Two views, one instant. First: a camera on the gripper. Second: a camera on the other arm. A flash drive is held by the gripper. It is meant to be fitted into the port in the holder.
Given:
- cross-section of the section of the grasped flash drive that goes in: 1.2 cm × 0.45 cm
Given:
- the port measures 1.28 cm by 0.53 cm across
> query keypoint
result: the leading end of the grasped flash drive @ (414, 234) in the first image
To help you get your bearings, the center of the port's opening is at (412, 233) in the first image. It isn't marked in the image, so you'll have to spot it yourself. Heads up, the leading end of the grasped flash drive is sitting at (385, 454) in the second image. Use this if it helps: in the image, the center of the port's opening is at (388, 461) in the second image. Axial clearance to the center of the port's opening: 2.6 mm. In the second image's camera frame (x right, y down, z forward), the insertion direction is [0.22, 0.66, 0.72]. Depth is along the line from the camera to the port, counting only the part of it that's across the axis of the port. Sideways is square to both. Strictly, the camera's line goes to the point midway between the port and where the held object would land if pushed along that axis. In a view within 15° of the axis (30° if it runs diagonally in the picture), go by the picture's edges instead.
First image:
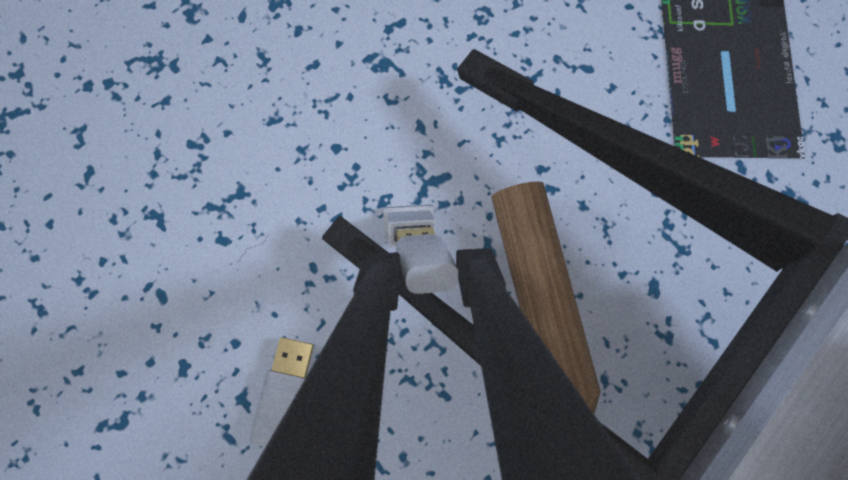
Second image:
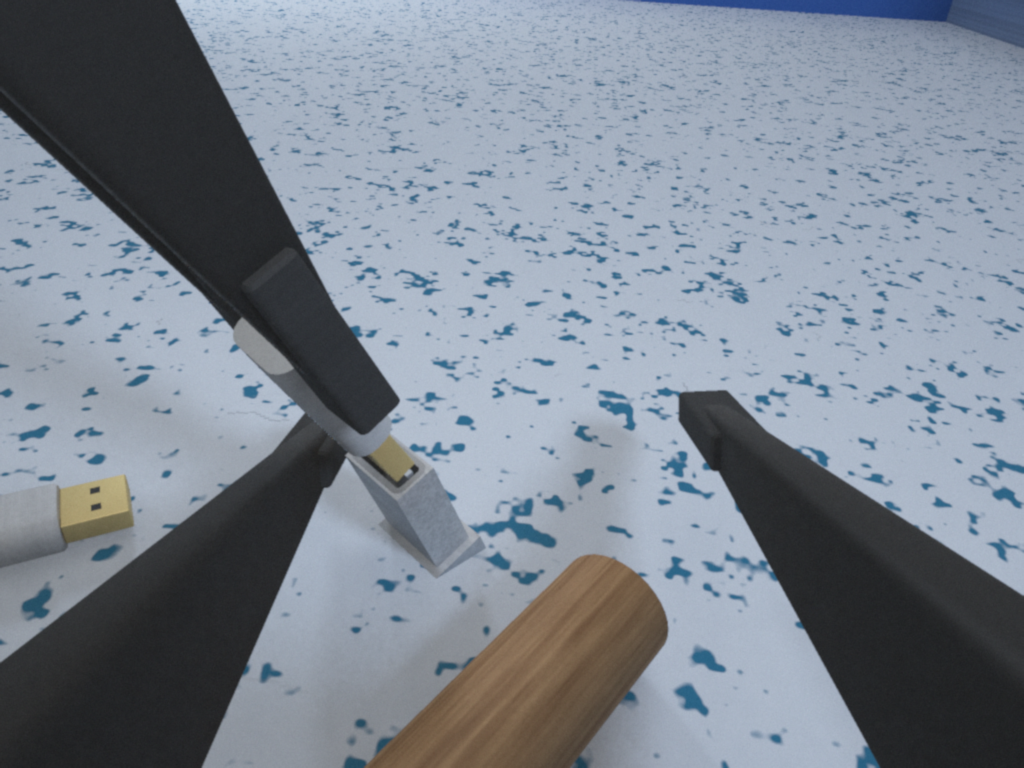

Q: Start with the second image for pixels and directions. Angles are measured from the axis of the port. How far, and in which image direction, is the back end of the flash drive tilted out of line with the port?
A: 8.0° to the left
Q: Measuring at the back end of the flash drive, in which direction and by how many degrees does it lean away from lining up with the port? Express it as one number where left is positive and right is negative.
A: +8.0°
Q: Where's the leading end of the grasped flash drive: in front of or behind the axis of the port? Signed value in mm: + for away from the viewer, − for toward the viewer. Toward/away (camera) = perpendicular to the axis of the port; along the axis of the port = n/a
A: -1
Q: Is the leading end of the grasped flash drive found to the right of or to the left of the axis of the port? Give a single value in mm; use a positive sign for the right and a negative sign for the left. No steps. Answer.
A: 0
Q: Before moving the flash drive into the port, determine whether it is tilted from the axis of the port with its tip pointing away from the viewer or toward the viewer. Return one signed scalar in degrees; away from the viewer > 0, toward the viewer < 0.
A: +6.4
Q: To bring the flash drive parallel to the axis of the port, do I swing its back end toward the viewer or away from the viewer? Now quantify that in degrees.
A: away, 6.4°
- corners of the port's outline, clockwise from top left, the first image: (393, 226), (430, 224), (431, 239), (394, 241)
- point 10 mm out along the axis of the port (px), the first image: (413, 238)
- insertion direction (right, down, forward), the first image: [-0.07, -0.19, 0.98]
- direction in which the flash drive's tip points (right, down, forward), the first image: [-0.15, -0.34, 0.93]
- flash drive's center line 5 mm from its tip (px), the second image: (373, 441)
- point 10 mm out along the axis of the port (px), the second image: (368, 426)
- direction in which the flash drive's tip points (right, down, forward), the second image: [0.28, 0.52, 0.81]
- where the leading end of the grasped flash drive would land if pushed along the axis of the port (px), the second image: (390, 463)
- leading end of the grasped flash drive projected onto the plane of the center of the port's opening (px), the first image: (414, 233)
